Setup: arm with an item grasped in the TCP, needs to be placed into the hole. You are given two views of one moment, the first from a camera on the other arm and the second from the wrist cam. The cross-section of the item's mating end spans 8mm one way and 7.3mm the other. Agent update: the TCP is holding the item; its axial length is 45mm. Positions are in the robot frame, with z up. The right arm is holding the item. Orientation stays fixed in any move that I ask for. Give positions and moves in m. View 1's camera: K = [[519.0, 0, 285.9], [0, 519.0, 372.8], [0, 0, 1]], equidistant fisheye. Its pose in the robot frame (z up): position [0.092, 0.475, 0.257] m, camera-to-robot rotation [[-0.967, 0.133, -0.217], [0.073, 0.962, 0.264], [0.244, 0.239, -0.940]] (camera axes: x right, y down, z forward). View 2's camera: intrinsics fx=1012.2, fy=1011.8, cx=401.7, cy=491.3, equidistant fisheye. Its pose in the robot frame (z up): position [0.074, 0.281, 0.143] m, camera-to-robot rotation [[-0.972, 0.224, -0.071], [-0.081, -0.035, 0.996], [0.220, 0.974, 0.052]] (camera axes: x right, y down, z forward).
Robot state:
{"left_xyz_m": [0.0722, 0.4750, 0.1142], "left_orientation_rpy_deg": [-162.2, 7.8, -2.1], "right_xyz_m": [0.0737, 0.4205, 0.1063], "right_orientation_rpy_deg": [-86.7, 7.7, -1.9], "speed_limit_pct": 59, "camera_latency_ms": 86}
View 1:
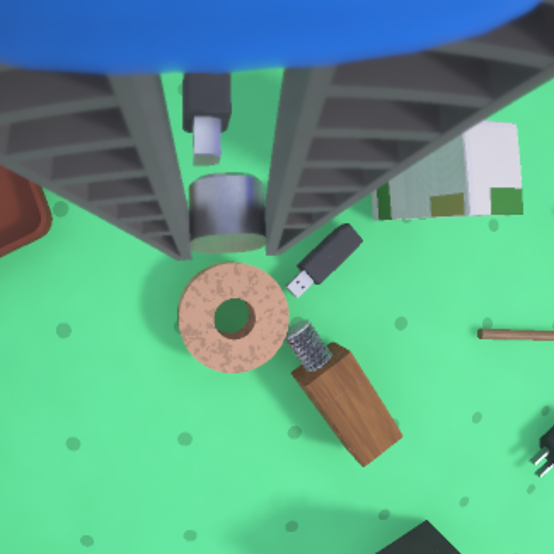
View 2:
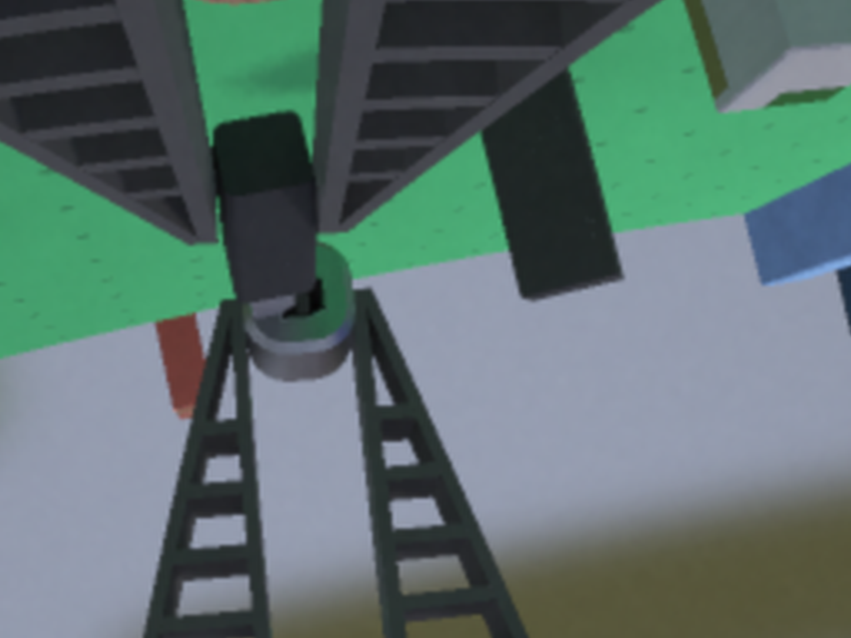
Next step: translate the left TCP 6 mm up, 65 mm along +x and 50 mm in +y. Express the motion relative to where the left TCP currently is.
[0.0650, 0.0500, 0.0060]
